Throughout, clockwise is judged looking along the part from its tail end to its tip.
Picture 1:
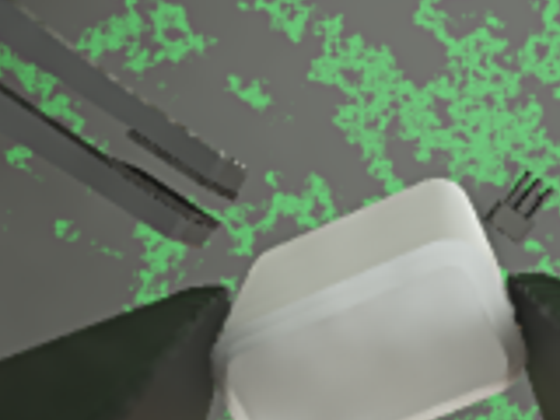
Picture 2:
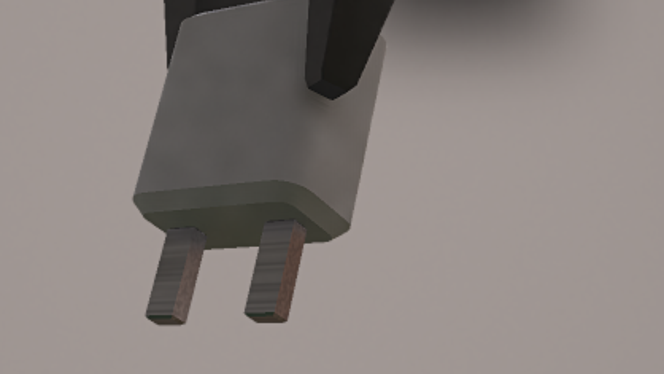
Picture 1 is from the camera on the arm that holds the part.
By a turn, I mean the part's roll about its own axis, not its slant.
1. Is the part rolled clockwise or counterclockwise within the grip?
Counterclockwise
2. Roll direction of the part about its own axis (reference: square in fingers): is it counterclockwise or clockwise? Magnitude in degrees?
23° counterclockwise
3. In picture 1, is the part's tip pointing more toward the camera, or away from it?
Away
